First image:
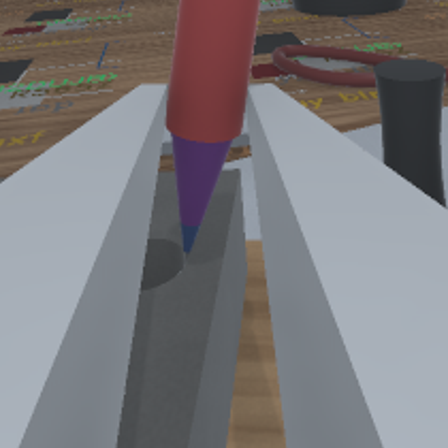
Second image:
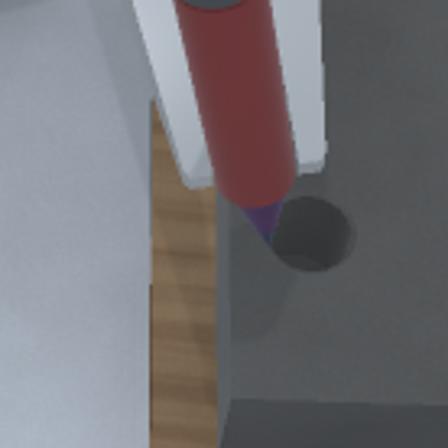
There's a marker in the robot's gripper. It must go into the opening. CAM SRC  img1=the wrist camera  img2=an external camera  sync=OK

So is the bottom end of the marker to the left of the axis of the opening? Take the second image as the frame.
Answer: Yes
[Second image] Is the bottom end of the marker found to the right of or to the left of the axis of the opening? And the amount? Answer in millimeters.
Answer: Left, 6.8 mm
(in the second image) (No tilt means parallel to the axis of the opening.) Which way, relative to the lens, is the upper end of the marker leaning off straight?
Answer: Toward the lens
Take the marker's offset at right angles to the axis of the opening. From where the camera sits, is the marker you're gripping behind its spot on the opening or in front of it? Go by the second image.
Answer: In front
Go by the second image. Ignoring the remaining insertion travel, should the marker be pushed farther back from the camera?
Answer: Yes.
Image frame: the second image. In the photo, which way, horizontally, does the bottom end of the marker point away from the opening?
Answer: Right
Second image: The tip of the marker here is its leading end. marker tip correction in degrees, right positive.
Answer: -11.0
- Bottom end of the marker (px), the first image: (187, 250)
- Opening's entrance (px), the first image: (143, 259)
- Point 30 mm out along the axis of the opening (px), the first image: (127, 98)
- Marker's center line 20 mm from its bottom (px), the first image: (200, 146)
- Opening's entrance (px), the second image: (310, 231)
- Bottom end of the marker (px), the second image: (268, 239)
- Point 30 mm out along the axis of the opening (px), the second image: (334, 142)
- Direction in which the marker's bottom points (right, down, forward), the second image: [0.15, 0.46, 0.87]
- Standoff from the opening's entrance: 0.2 mm
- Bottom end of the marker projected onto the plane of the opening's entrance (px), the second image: (268, 240)
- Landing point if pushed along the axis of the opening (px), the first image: (187, 251)
